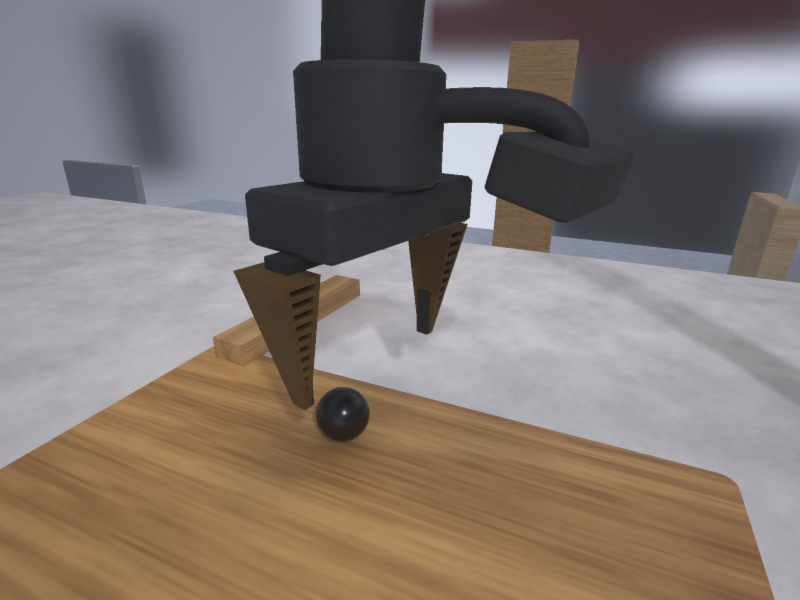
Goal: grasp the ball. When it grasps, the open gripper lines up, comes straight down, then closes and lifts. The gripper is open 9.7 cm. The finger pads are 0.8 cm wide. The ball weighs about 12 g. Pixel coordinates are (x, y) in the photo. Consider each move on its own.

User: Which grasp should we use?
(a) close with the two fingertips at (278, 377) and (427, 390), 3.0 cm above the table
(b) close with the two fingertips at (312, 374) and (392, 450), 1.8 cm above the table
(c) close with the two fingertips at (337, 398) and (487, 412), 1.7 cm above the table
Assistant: (b)

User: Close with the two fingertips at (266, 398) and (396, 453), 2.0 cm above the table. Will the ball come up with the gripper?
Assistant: No

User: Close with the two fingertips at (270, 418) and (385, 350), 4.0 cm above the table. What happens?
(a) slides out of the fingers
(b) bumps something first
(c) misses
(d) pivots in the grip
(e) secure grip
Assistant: c
